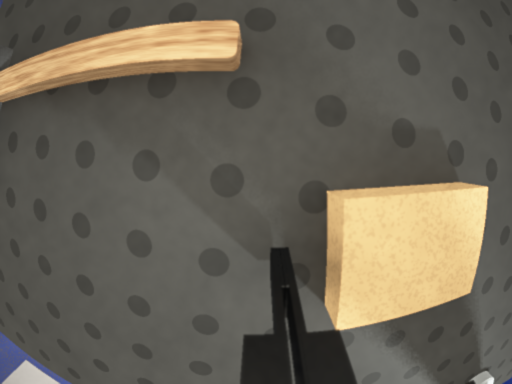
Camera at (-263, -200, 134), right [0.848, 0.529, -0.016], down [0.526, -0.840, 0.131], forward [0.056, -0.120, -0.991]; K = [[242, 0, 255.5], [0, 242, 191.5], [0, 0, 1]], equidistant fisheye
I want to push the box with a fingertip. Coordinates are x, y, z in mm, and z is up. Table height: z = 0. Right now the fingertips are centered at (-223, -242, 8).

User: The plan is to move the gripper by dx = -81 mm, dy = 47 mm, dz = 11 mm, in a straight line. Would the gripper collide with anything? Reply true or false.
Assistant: false

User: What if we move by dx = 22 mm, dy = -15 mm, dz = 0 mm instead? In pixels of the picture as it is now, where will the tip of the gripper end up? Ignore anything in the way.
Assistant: (294, 297)

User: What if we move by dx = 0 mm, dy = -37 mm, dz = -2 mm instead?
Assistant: (245, 304)
